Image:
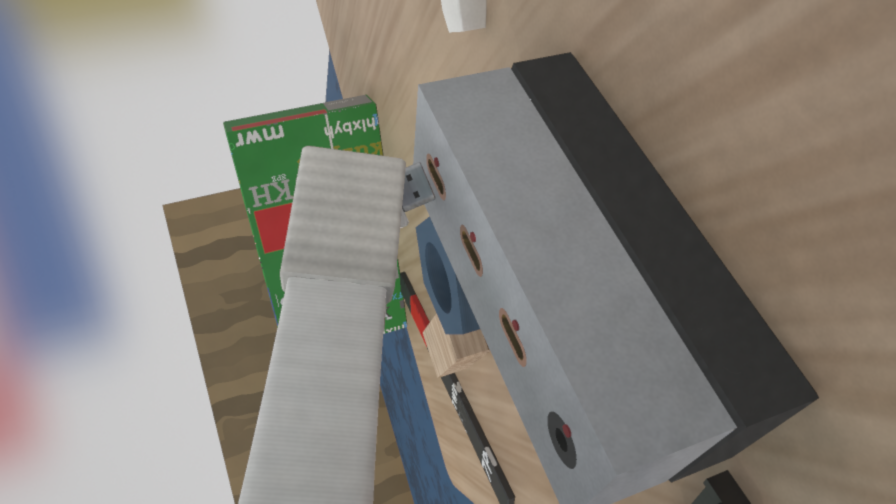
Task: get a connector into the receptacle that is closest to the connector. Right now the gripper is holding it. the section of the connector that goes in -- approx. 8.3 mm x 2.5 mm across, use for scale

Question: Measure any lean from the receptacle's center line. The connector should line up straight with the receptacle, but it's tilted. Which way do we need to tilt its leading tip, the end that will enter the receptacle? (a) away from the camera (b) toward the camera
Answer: a
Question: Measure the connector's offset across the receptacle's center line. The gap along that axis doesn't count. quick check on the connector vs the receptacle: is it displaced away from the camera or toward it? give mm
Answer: toward the camera, 1 mm
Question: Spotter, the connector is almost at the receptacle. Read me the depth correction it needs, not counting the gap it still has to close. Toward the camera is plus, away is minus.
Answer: -1 mm
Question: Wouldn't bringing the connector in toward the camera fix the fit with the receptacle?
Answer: No
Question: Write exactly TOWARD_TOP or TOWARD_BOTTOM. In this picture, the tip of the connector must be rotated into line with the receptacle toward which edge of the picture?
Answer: TOWARD_BOTTOM
